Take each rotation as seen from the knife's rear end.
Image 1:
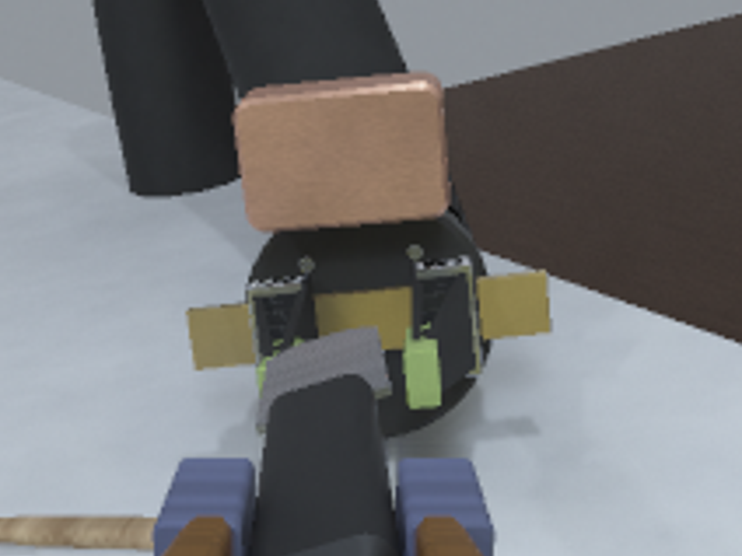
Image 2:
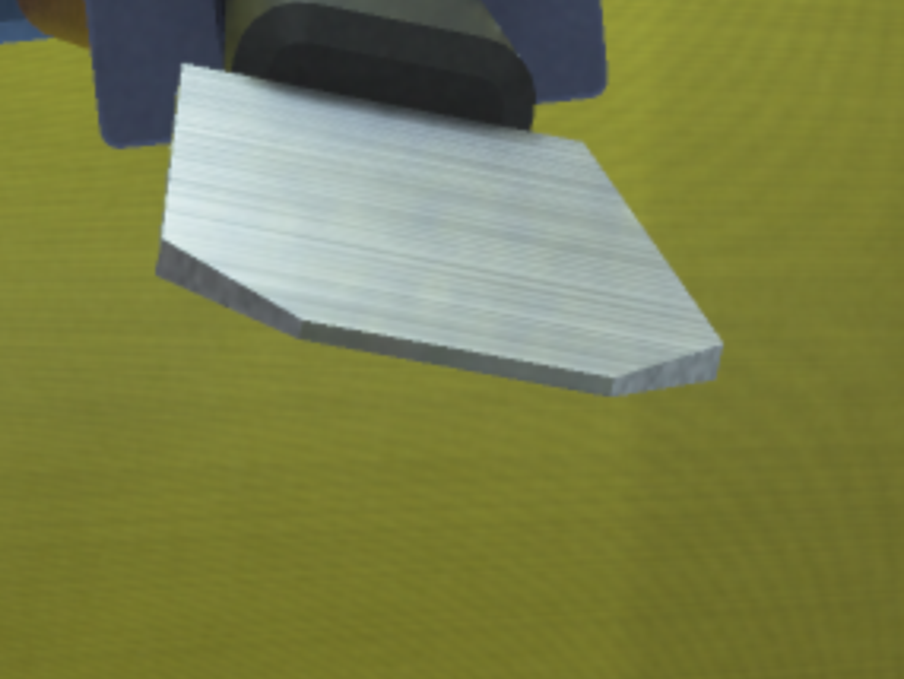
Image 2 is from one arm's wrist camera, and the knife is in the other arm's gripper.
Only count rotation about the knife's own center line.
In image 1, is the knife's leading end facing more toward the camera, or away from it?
Away
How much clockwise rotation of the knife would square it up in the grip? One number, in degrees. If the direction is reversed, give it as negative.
17
